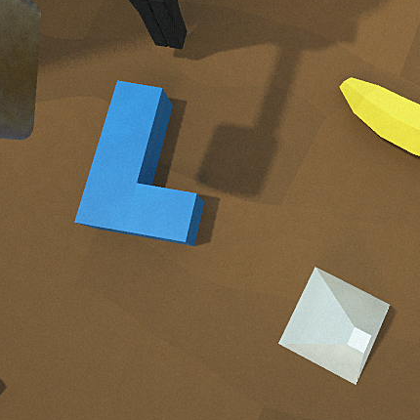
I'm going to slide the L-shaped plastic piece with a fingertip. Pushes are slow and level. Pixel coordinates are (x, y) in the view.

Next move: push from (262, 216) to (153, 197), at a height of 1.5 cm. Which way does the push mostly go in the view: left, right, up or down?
left

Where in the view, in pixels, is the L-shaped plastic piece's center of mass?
(138, 174)

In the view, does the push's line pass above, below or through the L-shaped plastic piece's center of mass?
Below it

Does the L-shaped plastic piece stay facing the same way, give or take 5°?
No.
